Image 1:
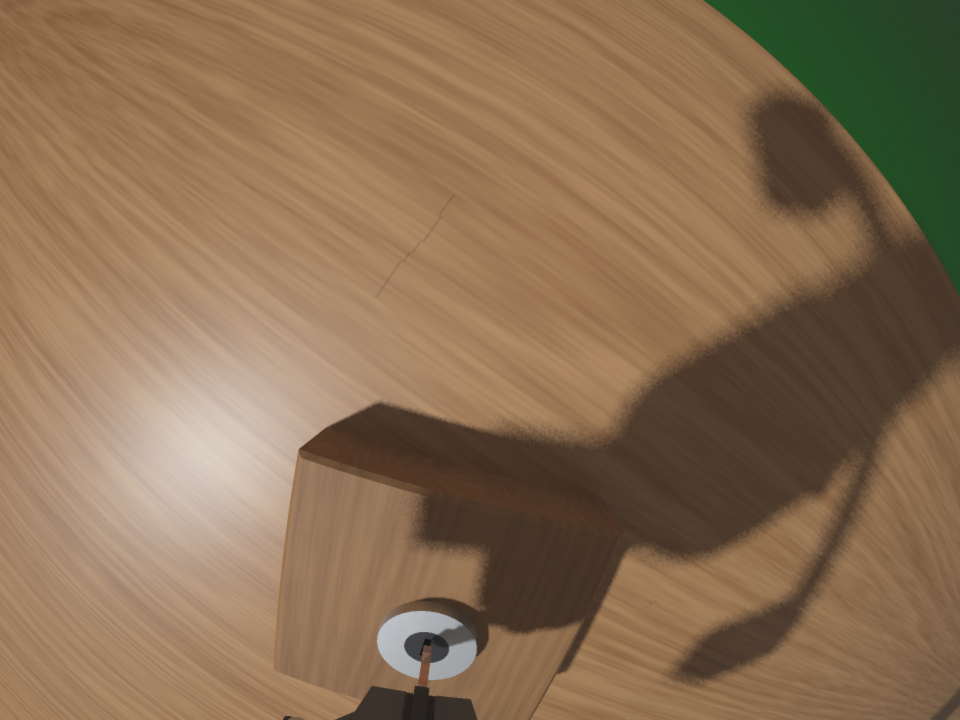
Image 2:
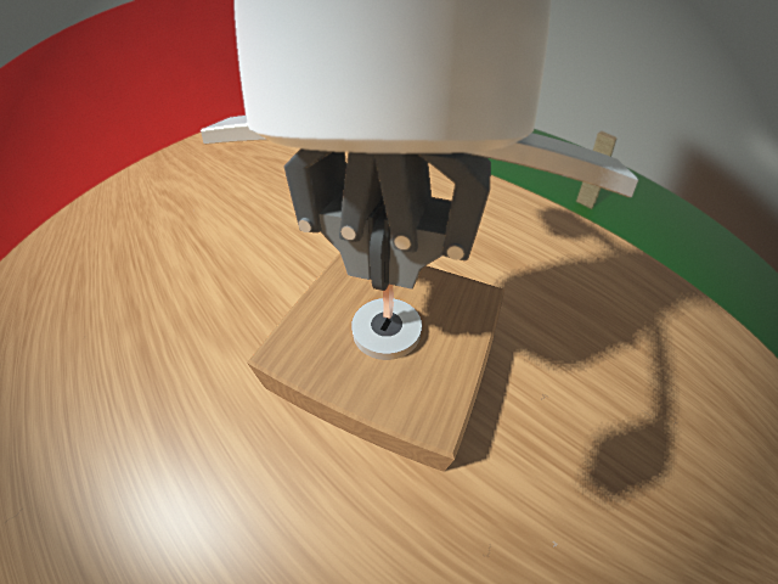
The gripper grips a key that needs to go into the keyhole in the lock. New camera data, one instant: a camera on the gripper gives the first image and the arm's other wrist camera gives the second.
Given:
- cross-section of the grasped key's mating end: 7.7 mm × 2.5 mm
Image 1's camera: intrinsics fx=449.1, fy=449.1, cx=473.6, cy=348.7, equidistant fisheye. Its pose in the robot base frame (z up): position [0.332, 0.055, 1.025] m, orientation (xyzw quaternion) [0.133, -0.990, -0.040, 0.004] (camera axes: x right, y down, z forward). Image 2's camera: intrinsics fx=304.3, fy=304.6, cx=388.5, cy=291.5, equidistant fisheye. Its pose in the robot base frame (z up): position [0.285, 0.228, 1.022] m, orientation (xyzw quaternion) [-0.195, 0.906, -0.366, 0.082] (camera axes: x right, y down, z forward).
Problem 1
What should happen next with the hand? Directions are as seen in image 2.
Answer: Turn the key 7 degrees clockwise, as seen from its rear end. Move the key 0.001 m left and 0.002 m to the near side. Then guide it straight in.
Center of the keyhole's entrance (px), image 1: (426, 647)
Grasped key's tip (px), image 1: (427, 648)
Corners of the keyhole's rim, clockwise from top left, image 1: (424, 638), (433, 640), (428, 657), (419, 655)
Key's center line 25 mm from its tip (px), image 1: (419, 709)
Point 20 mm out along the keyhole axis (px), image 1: (420, 693)
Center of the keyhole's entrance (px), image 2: (386, 323)
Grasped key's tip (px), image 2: (389, 315)
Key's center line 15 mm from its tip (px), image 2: (389, 290)
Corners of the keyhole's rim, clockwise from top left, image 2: (387, 316), (393, 318), (385, 331), (379, 329)
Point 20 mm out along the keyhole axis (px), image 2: (386, 291)
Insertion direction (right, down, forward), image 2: [0.01, 0.70, 0.72]
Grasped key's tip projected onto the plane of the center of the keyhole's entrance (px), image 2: (389, 319)
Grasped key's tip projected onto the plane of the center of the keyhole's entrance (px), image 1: (428, 642)
